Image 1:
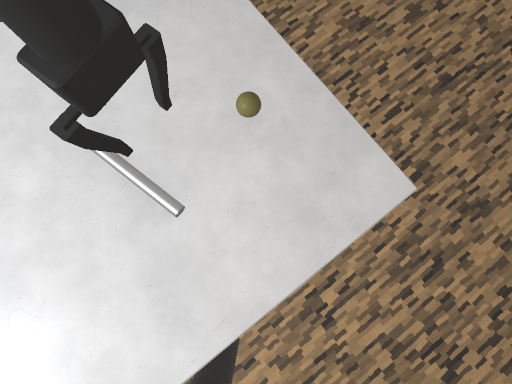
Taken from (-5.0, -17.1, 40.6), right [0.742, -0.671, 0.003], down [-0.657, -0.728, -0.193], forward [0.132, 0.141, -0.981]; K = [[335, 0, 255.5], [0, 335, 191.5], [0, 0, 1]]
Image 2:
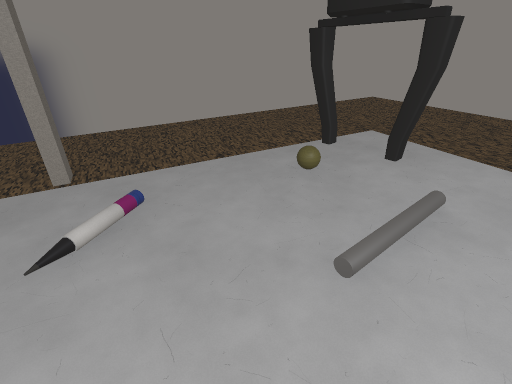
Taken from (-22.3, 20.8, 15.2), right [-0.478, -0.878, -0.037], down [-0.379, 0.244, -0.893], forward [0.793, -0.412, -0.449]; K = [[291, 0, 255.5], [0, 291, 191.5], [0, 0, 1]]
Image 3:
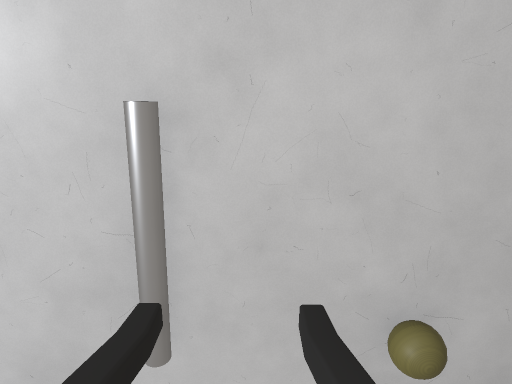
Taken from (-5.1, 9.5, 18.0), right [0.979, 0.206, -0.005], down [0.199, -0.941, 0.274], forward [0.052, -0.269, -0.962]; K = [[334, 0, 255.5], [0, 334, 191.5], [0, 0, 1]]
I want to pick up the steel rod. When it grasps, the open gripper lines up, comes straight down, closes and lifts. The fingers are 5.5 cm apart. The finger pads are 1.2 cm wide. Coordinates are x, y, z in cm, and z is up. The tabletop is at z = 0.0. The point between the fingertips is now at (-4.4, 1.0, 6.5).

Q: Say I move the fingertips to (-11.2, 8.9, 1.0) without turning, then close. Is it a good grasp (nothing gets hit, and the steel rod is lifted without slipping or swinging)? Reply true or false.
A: false

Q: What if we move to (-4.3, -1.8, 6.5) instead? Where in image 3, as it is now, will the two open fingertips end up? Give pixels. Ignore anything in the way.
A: (156, 371) and (286, 372)

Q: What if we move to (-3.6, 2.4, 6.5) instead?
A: (187, 287) and (327, 289)

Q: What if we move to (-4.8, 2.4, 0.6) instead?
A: (188, 226) and (286, 227)

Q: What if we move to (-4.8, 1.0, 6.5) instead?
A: (153, 314) and (290, 315)

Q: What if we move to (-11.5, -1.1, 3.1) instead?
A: (36, 281) and (144, 282)

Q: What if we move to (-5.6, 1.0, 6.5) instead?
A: (133, 310) and (271, 311)
